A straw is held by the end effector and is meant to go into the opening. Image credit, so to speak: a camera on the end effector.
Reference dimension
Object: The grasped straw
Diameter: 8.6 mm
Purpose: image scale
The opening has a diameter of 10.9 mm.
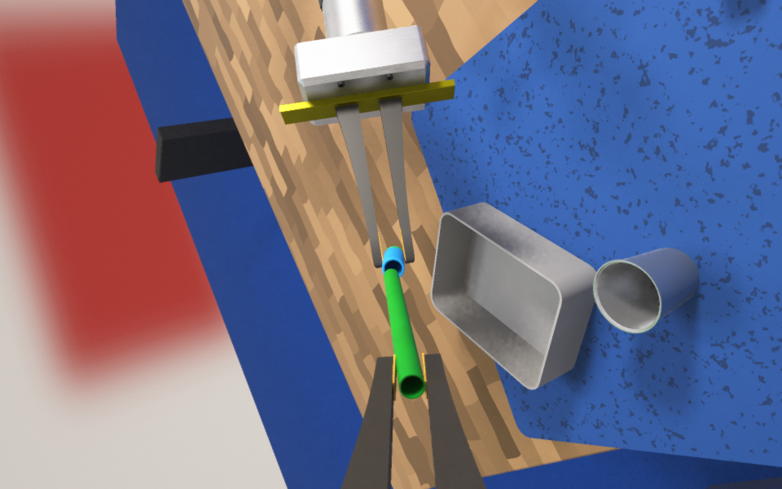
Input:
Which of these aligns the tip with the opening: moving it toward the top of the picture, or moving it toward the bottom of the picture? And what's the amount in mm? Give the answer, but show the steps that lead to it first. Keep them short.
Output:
Tip at [391, 276], opening at [393, 268]
Gap along the axis ≈ 26.9 mm
Pushed straight in, it lands at [392, 264]
Its miss has a component of 4.1 px toward the top of the picture
Scale that way ≈ 1.6 px/mm
Offset = 4.1 / 1.6 = 2.6 mm
Final answer: 2.6 mm down
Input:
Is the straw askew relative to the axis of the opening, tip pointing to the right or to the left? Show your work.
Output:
Tip at [391, 276]
50 mm back along its center line: [396, 303]
If it were straight, that would be at [389, 303]
The difference has a component of 7.4 px to the right
At about 2.12 px/mm, that's 7.4 / 2.12 = 3.5 mm
Its rear end leans asin(3.5 / 50) = 4° that way, so its tip points to the left
Final answer: left
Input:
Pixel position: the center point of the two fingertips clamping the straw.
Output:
[409, 362]
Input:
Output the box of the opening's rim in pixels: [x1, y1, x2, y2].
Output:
[384, 260, 402, 277]
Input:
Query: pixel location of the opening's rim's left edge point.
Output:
[384, 268]
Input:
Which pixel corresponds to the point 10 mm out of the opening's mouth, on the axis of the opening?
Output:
[392, 273]
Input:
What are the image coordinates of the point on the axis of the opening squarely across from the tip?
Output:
[392, 280]
